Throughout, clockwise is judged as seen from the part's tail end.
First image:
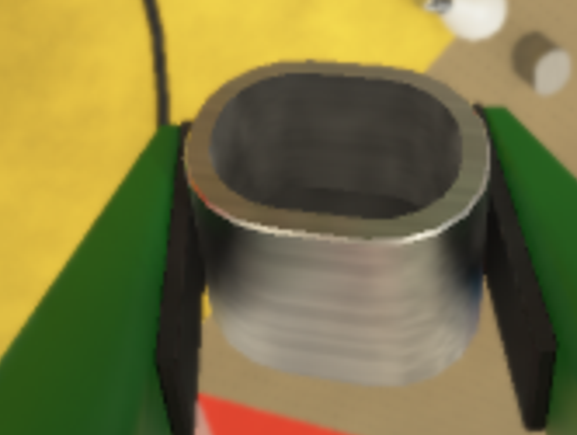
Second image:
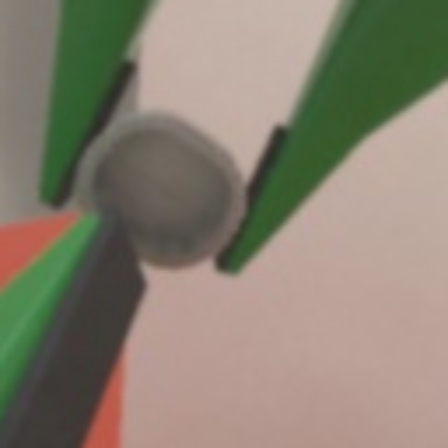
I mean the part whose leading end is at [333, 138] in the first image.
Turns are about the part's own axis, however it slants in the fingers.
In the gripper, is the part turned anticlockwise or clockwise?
Anticlockwise
